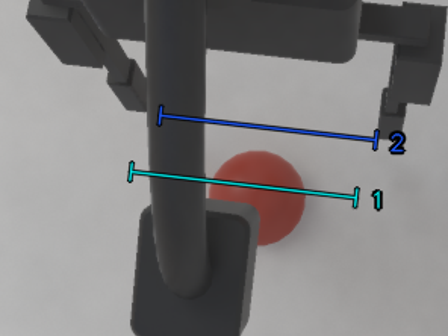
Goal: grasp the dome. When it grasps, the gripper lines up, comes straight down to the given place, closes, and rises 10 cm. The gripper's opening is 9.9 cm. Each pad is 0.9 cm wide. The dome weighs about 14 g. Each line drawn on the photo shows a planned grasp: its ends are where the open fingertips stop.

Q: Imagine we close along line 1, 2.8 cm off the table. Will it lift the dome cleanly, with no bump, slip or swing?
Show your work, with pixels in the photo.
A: Open fingertips: (130, 171) and (356, 197)
Way in: clear.
Between the pads: nothing. They close 0.5 cm short of it.
Answer: No
